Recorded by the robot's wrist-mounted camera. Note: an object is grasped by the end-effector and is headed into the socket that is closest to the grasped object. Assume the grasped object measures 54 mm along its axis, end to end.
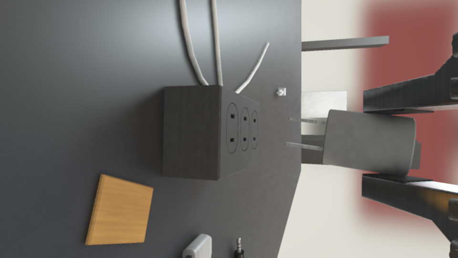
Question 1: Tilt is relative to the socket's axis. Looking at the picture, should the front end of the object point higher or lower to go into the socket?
lower
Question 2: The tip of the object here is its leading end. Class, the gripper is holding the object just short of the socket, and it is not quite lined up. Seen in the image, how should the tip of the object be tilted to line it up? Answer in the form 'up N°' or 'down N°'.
down 6°
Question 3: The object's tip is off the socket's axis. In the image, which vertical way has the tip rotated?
Up
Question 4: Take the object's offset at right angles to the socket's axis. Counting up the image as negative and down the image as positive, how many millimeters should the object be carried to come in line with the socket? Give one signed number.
-1 mm
